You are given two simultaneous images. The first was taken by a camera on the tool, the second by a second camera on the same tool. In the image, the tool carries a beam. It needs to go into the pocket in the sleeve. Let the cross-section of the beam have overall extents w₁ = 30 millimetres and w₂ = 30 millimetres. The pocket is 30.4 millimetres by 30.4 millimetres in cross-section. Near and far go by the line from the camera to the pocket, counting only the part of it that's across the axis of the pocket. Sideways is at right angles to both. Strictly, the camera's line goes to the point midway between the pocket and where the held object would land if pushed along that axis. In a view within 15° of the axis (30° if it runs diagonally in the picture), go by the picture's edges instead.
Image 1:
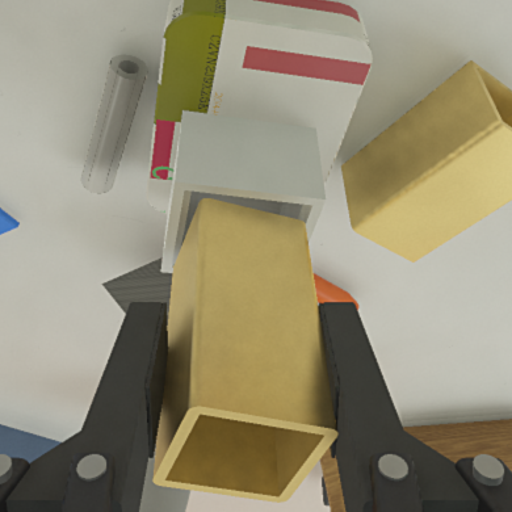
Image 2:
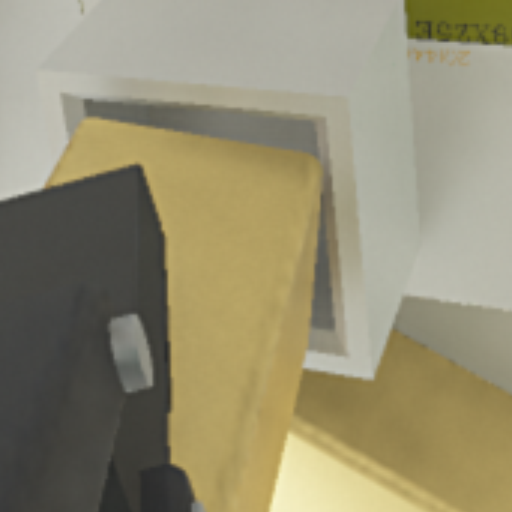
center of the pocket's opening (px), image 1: (238, 238)
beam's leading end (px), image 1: (237, 248)
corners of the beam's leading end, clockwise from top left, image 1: (201, 196), (308, 222), (269, 293), (171, 272)
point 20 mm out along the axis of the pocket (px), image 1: (237, 300)
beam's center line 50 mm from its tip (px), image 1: (241, 423)
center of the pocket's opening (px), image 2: (203, 223)
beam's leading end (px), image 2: (193, 239)
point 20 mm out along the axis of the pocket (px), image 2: (142, 325)
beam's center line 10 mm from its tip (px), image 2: (174, 290)
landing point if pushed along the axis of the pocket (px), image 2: (203, 223)
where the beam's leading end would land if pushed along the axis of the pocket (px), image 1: (237, 238)
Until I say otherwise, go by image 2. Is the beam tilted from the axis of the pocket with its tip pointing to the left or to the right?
left
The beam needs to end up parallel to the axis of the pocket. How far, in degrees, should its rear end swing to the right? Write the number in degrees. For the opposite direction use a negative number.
-6
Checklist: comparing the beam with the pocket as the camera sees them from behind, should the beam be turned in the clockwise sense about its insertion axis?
No
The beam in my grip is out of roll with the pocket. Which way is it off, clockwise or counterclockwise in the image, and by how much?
Clockwise, by 9°.
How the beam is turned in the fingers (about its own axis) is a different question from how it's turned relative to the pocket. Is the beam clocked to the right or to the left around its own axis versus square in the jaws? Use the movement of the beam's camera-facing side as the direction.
right
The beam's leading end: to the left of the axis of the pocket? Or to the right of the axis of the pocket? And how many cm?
left, 0.01 cm
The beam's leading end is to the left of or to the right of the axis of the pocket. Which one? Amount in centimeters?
left, 0.01 cm
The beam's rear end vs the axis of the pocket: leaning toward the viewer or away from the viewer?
toward
